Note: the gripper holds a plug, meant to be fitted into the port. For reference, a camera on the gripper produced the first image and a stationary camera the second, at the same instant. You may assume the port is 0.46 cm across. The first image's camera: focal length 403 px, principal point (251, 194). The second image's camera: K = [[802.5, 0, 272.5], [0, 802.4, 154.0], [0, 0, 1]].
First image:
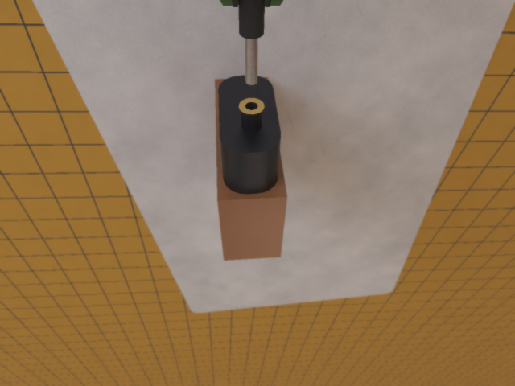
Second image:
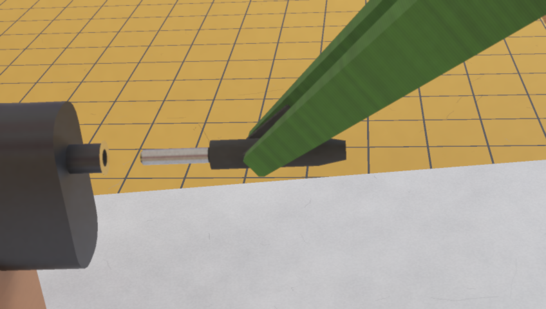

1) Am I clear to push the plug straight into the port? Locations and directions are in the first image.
Yes. It's lined up and straight, so slide it straight in.
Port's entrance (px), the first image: (251, 106)
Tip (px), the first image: (251, 83)
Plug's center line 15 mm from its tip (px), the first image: (251, 41)
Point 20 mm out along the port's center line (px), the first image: (251, 55)
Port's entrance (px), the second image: (104, 157)
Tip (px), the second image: (141, 157)
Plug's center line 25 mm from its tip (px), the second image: (238, 154)
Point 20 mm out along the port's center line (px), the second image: (181, 155)
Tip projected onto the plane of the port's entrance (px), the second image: (104, 158)
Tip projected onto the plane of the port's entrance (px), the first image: (251, 105)
